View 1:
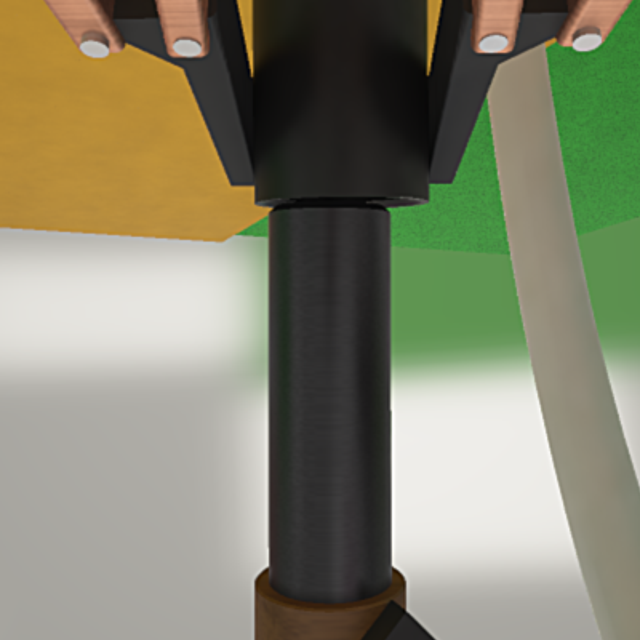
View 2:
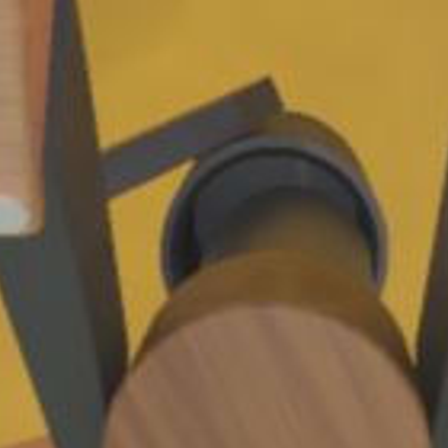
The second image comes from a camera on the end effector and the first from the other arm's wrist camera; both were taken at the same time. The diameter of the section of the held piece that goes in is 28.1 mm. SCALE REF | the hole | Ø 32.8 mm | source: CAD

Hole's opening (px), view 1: (341, 203)
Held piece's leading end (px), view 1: (329, 206)
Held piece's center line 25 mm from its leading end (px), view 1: (329, 315)
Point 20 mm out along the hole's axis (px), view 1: (342, 291)
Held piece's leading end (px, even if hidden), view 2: (288, 268)
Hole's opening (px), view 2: (274, 256)
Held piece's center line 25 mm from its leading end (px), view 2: (285, 297)
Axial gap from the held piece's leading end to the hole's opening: 0.5 mm
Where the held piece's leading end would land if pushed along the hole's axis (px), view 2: (288, 268)
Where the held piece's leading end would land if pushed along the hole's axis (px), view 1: (329, 204)
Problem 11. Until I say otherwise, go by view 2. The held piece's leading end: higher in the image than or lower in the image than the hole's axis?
Lower
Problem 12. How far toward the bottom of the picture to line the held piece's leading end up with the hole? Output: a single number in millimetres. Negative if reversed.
-2.0
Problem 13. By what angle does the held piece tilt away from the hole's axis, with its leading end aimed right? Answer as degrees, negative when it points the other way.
1.2
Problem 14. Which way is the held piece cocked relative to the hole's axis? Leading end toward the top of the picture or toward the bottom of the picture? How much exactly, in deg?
1.1° up
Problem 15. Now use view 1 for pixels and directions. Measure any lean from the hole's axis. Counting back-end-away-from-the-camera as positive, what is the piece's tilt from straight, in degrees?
-1.6 degrees
